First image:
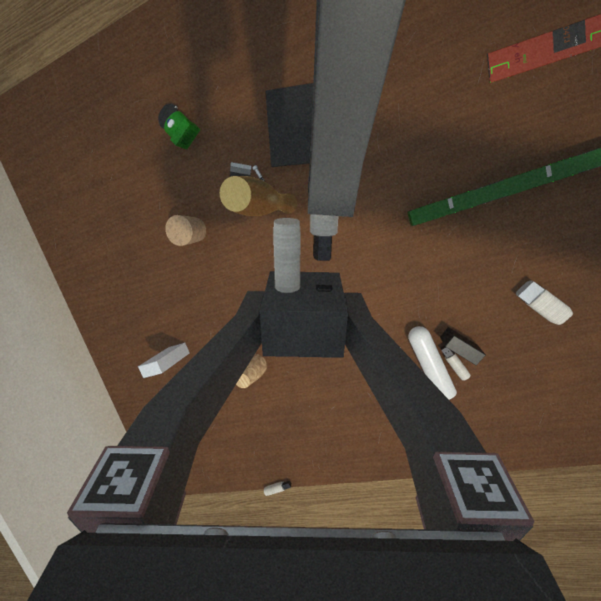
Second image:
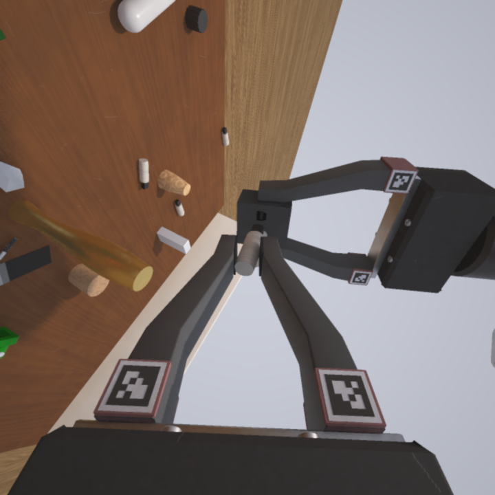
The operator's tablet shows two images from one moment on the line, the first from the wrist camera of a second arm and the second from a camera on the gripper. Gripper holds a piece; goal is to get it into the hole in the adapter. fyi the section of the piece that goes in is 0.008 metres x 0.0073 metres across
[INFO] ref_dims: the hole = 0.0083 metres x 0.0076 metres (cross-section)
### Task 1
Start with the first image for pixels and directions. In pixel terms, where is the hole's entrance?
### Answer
(324,288)

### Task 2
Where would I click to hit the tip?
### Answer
(322,258)

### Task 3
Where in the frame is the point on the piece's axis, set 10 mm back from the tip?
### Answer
(323,237)

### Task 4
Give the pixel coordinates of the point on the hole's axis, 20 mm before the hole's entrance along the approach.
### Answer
(326,249)

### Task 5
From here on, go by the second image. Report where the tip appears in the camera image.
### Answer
(258,228)

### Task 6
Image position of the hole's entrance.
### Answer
(261,216)

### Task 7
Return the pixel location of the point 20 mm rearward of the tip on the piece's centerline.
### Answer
(252,244)

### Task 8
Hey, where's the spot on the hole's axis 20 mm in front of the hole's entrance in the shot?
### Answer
(257,230)

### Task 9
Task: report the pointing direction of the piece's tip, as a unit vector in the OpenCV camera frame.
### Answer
[0.22, -0.59, 0.78]

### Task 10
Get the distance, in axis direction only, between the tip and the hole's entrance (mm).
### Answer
15.8 mm

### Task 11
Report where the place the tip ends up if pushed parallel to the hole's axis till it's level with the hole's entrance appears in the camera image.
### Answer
(261,218)

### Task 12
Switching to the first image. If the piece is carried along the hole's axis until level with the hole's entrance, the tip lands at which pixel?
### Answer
(321,288)

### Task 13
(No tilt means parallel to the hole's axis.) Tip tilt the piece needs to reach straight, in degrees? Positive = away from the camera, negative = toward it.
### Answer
+3.6°

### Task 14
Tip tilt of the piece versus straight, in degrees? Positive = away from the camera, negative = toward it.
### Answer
-3.6°

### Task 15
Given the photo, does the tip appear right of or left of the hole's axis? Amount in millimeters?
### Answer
left, 1.6 mm

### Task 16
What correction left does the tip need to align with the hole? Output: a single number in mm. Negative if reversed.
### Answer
-1.6

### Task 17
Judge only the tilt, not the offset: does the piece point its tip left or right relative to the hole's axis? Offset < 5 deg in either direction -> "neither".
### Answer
neither

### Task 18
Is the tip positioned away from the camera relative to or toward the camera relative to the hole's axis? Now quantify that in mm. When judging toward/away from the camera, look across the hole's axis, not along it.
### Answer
toward, 0.2 mm

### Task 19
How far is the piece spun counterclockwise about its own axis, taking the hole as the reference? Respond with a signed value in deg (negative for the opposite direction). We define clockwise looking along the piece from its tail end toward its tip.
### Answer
7.6

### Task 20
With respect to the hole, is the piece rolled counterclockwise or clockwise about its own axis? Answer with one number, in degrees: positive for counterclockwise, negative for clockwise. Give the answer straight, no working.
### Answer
7.6
